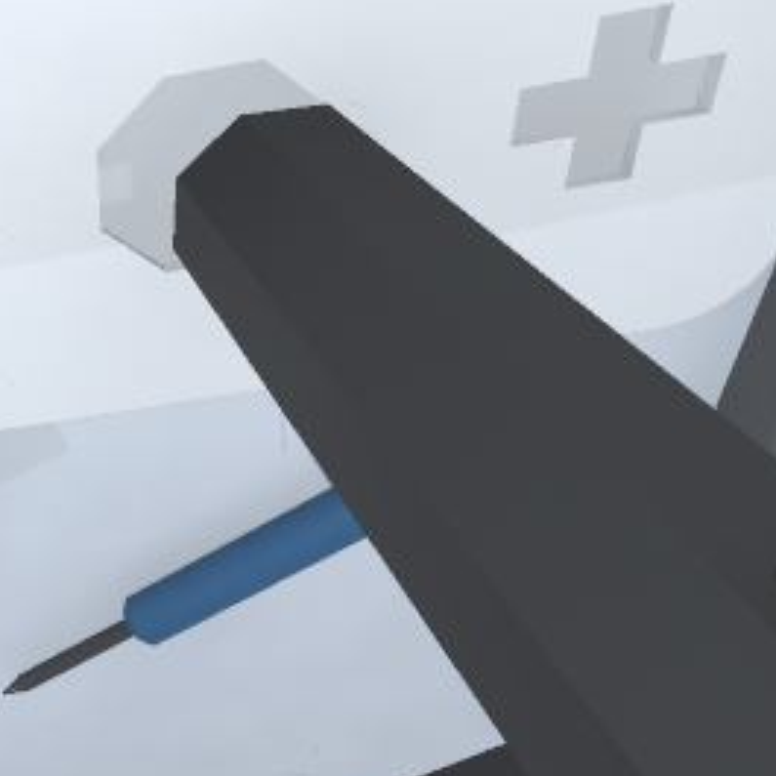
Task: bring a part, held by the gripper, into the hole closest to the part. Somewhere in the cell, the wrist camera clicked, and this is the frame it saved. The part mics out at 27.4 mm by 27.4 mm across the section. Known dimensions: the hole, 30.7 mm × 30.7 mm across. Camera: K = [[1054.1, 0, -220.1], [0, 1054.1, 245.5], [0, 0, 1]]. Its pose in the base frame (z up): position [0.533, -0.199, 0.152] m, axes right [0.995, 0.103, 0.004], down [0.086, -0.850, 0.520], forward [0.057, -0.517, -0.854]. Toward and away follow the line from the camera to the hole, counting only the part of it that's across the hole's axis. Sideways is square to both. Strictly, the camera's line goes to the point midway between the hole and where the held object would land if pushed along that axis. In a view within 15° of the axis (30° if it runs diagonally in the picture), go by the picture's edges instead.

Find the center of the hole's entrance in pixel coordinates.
(212, 171)
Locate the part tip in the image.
(275, 201)
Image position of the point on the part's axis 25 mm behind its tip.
(362, 295)
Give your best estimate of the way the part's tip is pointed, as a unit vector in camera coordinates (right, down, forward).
[0.00, -0.48, 0.88]
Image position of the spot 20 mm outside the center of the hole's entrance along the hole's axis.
(271, 248)
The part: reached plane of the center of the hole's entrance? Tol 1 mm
yes
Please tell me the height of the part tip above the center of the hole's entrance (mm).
0.8 mm
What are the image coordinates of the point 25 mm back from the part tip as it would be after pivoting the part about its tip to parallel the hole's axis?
(361, 304)
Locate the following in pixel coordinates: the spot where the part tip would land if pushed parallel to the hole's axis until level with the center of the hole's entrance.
(273, 198)
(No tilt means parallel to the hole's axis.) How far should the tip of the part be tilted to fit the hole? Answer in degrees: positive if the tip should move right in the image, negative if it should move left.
+2°
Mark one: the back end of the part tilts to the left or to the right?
right
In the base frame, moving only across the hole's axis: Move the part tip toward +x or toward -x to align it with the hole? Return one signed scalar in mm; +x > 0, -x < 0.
-9.7
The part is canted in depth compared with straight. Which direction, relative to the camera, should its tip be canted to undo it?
Toward the camera
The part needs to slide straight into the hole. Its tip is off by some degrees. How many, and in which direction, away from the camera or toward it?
2 degrees, away from the camera.
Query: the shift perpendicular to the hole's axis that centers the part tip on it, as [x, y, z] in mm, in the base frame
[-9.7, 3.3, 0.0]
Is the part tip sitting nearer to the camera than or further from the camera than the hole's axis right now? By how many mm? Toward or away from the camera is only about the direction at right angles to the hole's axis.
further, 9.5 mm
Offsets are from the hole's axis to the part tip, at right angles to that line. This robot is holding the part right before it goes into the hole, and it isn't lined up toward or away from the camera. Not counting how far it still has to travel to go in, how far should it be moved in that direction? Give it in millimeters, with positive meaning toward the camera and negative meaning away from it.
+9.5 mm
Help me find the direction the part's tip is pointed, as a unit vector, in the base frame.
[0.01, -0.05, -1.00]
